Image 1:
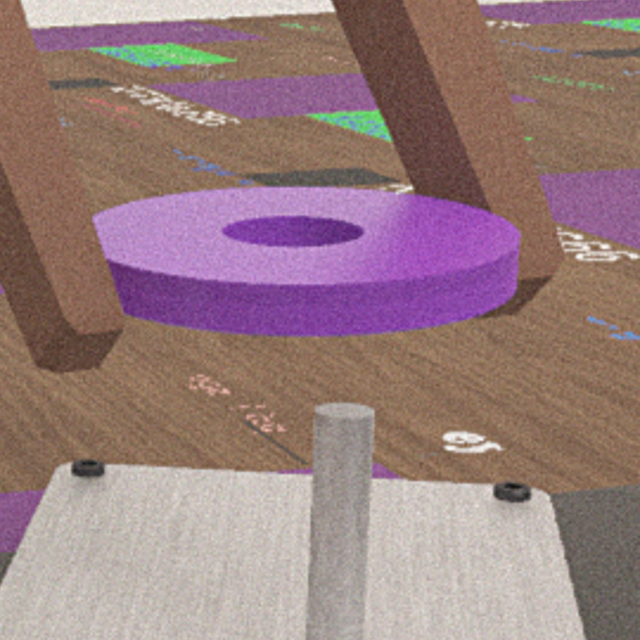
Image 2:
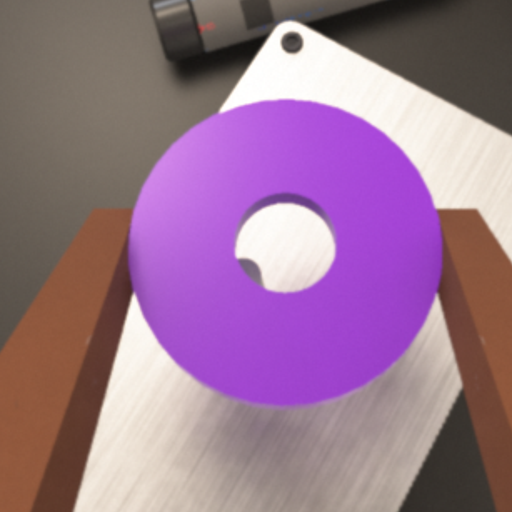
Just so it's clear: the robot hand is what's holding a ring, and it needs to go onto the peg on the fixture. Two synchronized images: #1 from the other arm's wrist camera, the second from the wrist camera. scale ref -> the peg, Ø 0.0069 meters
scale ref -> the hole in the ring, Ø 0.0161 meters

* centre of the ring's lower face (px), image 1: (291, 279)
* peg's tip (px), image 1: (344, 410)
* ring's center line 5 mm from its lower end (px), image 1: (292, 238)
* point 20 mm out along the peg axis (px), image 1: (352, 247)
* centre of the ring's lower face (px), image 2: (285, 251)
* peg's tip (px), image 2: (242, 276)
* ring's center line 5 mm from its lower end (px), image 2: (285, 242)
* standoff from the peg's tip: 17.0 mm
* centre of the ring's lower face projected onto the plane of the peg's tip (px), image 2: (287, 273)
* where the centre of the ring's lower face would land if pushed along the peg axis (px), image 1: (285, 418)

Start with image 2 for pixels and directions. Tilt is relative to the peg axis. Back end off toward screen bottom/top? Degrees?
Toward screen top, 2°

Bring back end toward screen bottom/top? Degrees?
Toward screen bottom, 2°

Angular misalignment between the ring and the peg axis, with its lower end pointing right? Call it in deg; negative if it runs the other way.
-1

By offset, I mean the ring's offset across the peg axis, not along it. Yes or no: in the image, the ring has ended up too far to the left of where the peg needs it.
No

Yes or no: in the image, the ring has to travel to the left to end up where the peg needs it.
Yes
